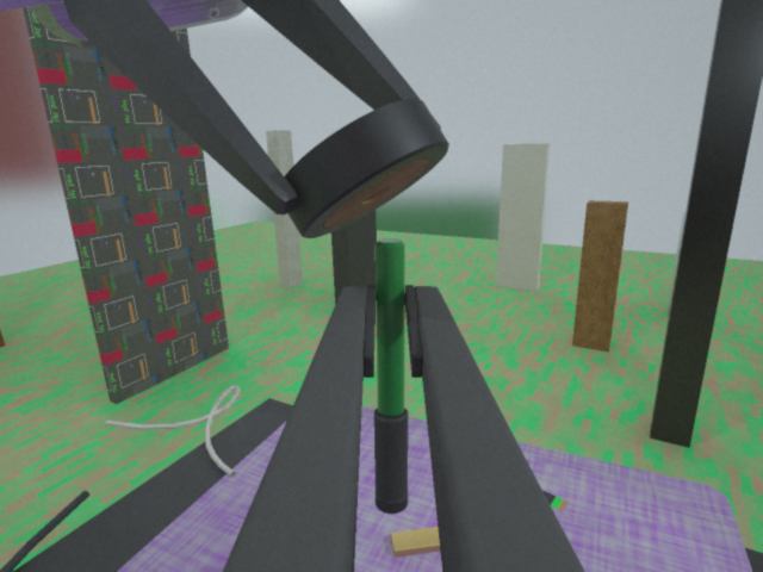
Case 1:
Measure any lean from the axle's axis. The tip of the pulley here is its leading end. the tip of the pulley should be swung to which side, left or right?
left
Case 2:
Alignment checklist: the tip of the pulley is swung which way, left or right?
right
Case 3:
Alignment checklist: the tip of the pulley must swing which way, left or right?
left
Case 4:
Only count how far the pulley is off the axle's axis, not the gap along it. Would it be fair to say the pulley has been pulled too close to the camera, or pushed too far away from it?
pulled
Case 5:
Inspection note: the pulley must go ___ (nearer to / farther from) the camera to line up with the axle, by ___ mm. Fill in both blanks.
Farther from, 2.6 mm
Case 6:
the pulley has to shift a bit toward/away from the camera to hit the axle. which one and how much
away, 2.6 mm
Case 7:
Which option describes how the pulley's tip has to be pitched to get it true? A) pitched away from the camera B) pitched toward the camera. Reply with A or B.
A
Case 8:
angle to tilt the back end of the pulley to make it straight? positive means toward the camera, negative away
+17°
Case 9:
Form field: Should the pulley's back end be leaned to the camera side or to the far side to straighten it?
The back end should be leaned 17° to the camera side.
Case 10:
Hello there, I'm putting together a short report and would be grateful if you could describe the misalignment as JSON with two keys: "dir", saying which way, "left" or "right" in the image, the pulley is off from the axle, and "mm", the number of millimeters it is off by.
{"dir": "left", "mm": 3.6}
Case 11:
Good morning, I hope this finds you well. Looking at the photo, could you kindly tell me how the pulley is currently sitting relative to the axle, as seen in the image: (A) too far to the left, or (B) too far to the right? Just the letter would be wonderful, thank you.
A
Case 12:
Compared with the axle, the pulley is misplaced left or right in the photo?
Left
